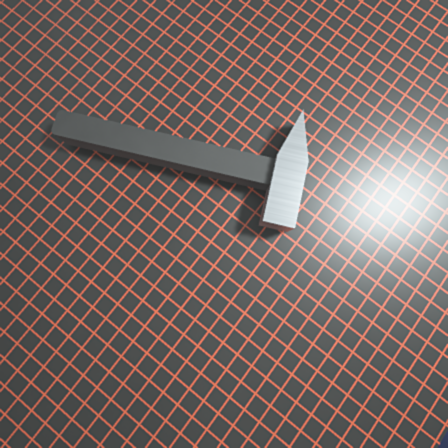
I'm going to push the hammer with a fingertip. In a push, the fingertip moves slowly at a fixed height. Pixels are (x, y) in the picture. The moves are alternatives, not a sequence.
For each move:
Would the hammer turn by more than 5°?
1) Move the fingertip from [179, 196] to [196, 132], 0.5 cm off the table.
Yes.
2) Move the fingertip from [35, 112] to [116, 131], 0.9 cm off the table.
No.
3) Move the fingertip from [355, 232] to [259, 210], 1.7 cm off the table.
Yes.
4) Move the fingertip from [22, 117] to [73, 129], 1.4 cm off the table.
No.
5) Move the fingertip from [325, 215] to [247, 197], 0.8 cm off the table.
Yes.
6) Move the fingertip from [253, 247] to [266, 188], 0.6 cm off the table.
No.
